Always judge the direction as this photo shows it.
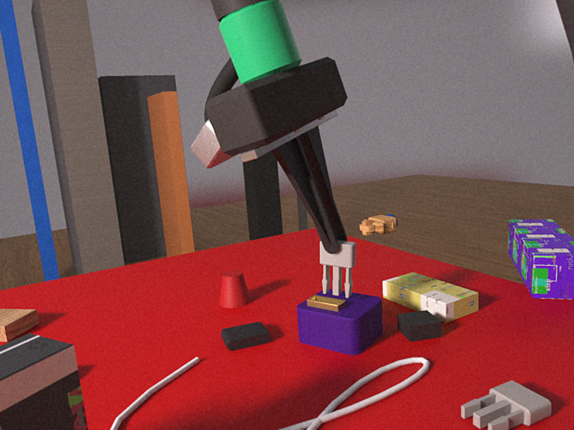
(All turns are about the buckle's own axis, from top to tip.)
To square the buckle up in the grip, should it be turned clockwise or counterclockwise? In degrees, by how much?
Clockwise, 5.9°
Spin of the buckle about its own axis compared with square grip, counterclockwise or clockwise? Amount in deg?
Counterclockwise, 5.9°
